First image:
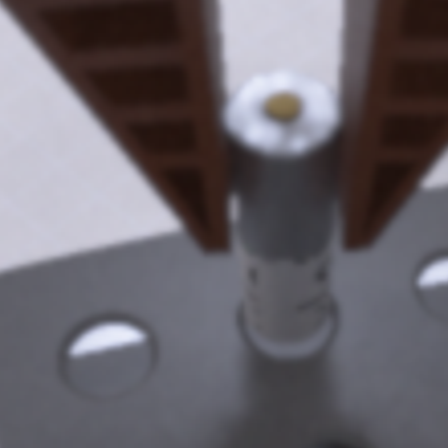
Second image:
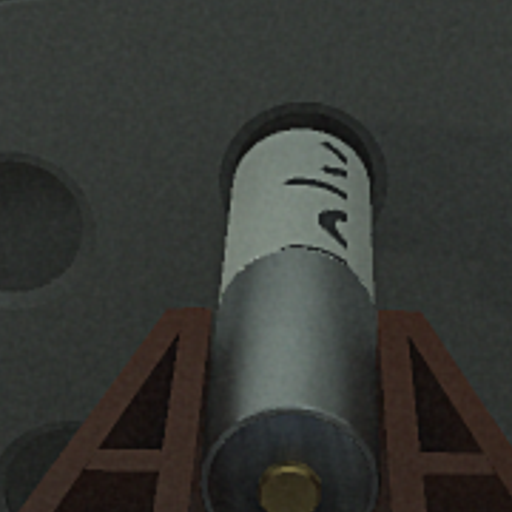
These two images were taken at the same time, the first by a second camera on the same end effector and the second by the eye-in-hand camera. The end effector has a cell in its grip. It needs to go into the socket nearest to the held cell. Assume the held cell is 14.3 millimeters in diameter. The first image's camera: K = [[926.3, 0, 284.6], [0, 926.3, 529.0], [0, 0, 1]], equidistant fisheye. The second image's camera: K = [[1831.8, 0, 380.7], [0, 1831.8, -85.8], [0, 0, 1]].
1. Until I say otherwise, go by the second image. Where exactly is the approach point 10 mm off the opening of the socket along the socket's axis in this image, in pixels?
[303, 218]
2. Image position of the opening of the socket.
[303, 182]
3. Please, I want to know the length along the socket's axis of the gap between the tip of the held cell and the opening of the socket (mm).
2.6
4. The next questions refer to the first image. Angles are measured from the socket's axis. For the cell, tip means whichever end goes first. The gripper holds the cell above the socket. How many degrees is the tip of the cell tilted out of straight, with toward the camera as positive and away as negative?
-6°
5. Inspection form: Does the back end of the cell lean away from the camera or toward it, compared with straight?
The back end leans 6° toward the camera.
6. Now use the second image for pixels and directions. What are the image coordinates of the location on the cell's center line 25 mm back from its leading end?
[296, 316]
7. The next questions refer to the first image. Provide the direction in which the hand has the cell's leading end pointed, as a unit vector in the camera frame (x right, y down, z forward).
[0.01, 0.27, 0.96]
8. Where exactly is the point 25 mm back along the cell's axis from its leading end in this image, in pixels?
[285, 224]
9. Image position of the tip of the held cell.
[287, 308]
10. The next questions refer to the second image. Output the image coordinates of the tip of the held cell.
[301, 190]
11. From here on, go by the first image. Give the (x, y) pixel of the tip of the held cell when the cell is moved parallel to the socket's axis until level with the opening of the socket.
[287, 316]
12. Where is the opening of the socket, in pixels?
[288, 317]
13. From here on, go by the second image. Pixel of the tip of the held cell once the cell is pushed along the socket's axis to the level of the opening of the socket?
[301, 181]
